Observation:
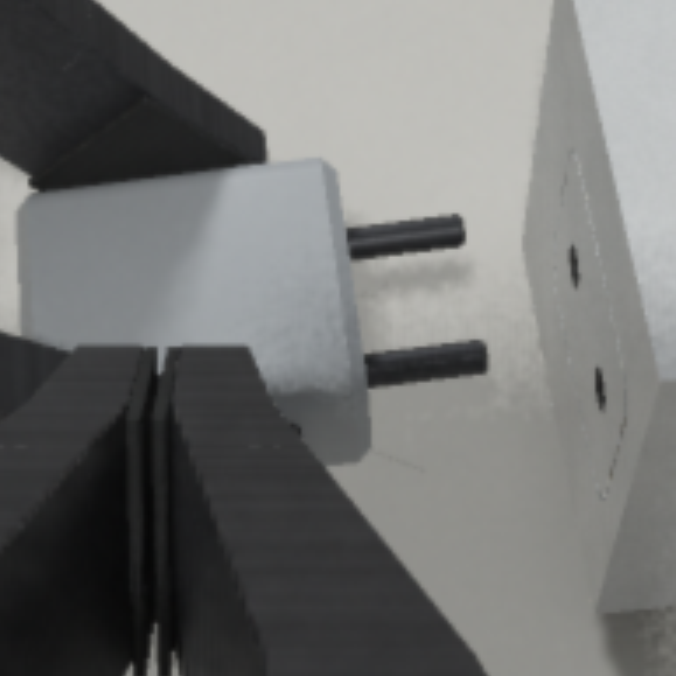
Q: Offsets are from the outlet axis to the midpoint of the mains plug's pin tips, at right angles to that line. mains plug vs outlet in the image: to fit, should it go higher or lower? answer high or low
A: low
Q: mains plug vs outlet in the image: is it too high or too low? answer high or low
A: high
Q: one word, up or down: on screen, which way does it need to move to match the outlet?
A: down
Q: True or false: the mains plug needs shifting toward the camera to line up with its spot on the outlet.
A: False
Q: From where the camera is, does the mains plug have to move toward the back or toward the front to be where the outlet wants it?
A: back
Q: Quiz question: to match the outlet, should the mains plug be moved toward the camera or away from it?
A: Away from it
